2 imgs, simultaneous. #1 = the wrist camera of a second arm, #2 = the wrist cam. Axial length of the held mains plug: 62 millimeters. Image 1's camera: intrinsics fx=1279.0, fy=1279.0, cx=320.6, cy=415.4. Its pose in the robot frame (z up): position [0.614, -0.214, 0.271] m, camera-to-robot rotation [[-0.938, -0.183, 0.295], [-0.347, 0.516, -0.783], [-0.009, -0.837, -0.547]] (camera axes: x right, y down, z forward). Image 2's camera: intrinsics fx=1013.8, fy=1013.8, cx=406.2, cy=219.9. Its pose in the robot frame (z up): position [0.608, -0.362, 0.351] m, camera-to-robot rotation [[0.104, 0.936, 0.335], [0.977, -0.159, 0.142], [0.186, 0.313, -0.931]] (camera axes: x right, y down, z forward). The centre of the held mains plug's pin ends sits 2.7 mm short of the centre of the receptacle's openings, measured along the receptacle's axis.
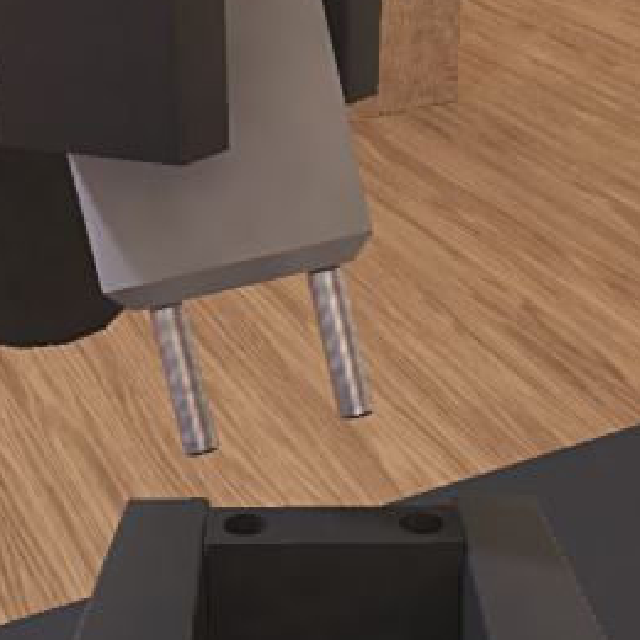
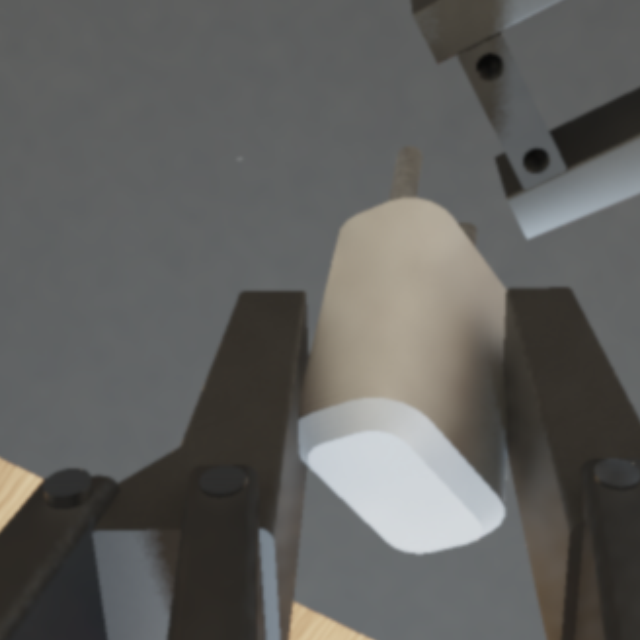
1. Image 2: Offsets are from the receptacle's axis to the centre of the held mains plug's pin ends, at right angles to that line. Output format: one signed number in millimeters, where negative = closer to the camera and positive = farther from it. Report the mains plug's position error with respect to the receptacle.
9
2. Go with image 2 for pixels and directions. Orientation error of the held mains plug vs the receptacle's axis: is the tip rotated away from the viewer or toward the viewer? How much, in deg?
toward, 15.9°
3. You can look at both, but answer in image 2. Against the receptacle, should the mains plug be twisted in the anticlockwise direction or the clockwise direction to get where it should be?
clockwise
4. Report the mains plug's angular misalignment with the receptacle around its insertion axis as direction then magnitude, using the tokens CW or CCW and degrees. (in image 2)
CCW 3.9
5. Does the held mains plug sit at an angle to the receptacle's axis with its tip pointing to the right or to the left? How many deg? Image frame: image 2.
right, 13.1°
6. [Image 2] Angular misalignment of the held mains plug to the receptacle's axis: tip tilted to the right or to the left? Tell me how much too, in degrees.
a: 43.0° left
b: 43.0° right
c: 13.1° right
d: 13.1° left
c
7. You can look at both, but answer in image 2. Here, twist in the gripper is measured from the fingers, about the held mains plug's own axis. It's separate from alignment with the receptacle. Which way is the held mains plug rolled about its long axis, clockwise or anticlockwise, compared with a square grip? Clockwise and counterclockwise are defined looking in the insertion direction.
anticlockwise
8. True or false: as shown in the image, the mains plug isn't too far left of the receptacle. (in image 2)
False
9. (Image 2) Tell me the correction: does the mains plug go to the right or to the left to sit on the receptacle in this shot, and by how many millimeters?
To the right, 16 millimeters
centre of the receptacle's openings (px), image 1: [333, 524]
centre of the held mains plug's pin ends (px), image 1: [279, 434]
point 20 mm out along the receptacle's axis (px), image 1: [334, 349]
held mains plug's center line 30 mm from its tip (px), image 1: [220, 186]
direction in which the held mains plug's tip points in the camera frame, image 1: [0.23, 0.97, 0.13]
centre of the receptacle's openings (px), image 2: [513, 114]
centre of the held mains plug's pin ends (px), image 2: [438, 192]
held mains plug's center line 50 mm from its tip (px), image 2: [407, 422]
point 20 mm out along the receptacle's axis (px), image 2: [530, 151]
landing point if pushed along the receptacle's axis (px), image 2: [438, 187]
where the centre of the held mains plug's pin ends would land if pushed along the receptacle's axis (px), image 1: [280, 454]
